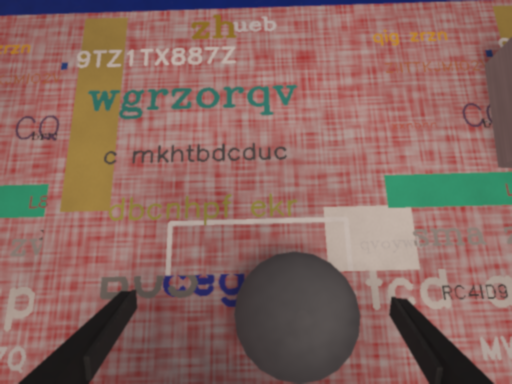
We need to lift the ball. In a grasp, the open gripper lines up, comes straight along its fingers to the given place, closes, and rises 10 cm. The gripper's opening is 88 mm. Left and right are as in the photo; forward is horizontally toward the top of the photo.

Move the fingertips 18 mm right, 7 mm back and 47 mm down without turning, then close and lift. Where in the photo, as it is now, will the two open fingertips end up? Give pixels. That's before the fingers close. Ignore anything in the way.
[207, 313] and [396, 318]

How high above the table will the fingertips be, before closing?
22 mm

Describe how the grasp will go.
It's held firmly, and lifts cleanly.

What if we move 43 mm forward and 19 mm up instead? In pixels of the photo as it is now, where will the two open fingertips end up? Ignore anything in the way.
[130, 165] and [395, 170]

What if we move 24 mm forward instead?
[143, 230] and [382, 236]

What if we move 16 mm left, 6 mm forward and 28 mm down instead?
[123, 284] and [327, 289]

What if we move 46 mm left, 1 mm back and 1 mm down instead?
[10, 301] and [258, 307]

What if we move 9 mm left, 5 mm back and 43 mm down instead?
[147, 308] and [339, 313]
